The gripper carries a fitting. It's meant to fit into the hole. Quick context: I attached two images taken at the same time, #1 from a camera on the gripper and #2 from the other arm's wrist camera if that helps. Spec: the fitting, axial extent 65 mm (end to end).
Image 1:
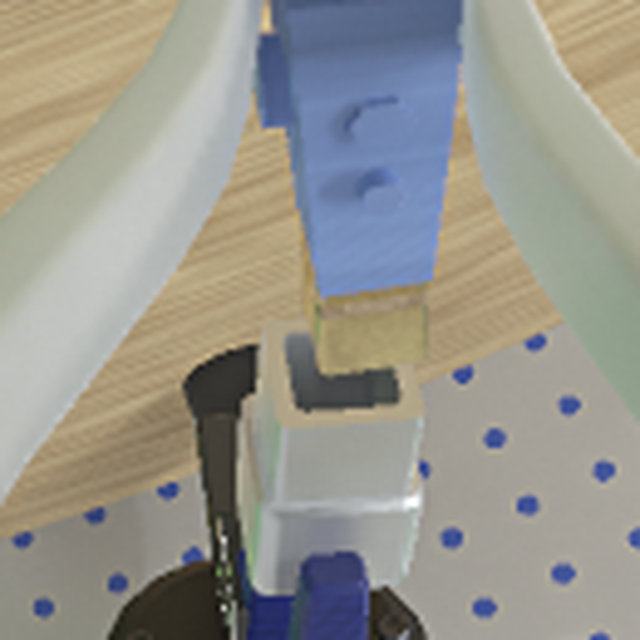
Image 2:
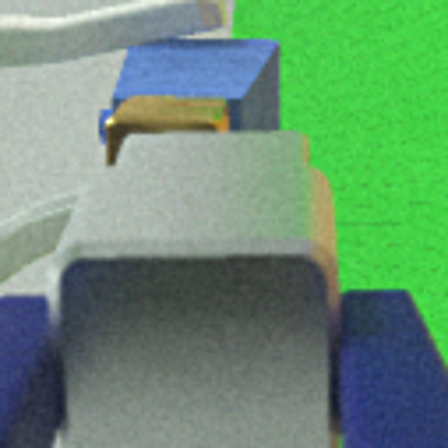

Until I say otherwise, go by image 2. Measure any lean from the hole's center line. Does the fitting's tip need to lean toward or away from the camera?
It needs to lean away from the camera.

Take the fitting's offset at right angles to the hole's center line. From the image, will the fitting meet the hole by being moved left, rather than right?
No

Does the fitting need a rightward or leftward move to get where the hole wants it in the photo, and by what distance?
Rightward, 5.2 mm

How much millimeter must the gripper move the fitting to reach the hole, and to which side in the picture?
5.2 mm to the right

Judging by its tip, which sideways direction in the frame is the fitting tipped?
Left
